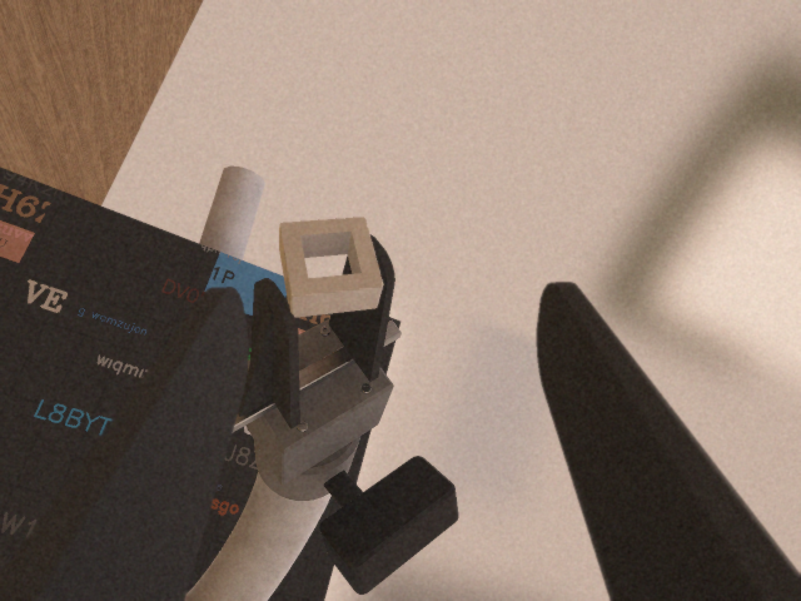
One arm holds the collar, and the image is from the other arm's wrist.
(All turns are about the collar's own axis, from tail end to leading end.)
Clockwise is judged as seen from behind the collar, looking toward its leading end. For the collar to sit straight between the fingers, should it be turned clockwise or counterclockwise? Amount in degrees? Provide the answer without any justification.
23° clockwise
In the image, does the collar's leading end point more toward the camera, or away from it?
Toward
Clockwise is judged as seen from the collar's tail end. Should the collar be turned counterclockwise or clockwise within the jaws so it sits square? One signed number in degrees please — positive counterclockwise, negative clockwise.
-23
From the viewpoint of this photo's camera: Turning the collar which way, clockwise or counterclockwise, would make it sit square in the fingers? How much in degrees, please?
23° counterclockwise
